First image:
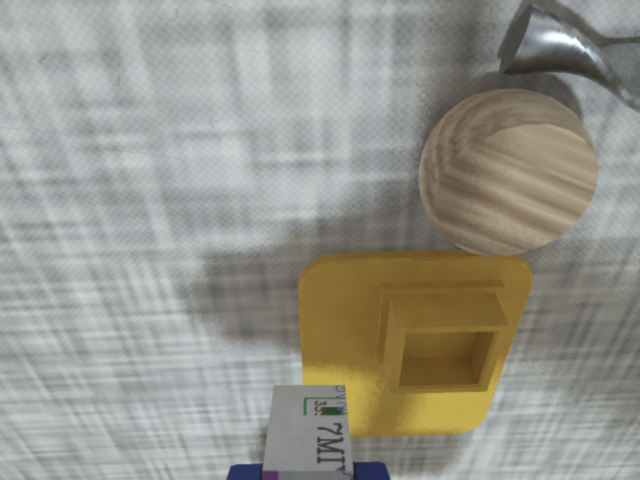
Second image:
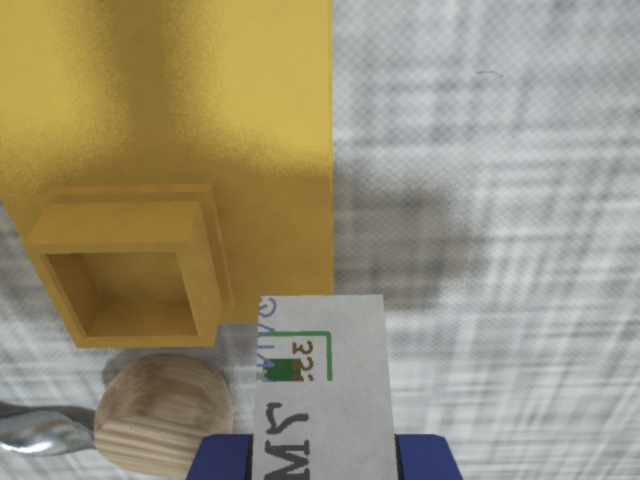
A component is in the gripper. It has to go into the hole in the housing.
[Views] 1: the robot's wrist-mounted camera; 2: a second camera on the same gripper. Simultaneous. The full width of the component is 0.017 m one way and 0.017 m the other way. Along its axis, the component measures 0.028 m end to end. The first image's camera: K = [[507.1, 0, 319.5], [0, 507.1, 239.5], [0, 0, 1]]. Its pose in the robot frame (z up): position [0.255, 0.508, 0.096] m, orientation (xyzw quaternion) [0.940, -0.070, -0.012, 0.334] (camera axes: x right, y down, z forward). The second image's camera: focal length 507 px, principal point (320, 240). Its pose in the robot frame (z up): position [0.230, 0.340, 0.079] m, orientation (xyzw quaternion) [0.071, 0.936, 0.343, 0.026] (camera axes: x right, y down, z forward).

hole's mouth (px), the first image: (444, 362)
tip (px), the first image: (309, 414)
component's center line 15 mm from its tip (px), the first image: (308, 458)
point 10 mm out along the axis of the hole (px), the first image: (453, 396)
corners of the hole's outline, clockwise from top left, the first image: (406, 335), (495, 333), (478, 386), (398, 388)
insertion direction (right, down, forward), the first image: [-0.02, -0.63, 0.78]
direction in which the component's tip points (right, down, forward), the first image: [-0.01, -0.30, 0.95]
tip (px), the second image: (320, 316)
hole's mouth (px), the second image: (126, 300)
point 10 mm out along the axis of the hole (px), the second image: (108, 346)
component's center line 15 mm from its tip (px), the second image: (322, 419)
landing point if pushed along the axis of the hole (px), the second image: (320, 271)
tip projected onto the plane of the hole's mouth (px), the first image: (309, 380)
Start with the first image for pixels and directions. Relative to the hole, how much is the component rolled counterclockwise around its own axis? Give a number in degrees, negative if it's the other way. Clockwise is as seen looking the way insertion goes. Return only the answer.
-1
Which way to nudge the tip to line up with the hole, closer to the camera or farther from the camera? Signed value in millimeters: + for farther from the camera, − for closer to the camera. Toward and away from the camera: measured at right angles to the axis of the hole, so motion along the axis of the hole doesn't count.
-1.5
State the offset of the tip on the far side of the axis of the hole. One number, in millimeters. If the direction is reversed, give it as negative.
1.5
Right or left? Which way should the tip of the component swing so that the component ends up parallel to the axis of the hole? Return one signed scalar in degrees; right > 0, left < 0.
2
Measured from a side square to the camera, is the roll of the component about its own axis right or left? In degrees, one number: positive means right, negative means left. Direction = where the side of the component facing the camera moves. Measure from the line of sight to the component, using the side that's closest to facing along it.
-1
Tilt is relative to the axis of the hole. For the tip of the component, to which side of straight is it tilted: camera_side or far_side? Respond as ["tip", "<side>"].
["tip", "far_side"]
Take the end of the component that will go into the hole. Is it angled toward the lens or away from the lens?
Away from the lens
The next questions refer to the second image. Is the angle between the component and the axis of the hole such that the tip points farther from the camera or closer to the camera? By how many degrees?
20° closer
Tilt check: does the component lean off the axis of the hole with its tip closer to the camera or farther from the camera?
closer
